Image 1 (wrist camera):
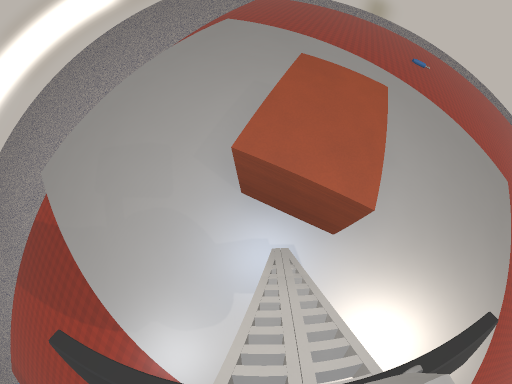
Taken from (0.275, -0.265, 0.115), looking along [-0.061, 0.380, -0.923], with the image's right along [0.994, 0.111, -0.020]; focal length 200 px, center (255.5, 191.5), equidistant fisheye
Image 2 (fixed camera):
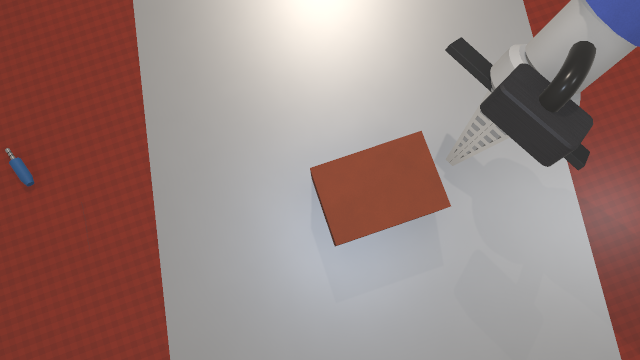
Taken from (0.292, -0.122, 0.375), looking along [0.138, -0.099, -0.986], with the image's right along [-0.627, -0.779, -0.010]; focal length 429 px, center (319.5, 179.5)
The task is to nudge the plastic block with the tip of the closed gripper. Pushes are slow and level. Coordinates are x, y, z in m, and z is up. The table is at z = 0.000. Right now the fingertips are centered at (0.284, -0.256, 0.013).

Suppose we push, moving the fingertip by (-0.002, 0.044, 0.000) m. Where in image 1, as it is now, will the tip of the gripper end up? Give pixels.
(282, 176)

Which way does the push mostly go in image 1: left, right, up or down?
up

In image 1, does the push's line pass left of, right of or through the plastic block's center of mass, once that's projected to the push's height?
Left of it

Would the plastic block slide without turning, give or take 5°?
No.

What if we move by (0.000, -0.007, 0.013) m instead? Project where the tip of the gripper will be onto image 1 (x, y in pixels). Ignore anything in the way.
(282, 266)

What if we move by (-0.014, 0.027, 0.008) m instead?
(257, 196)

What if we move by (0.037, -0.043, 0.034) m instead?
(370, 355)
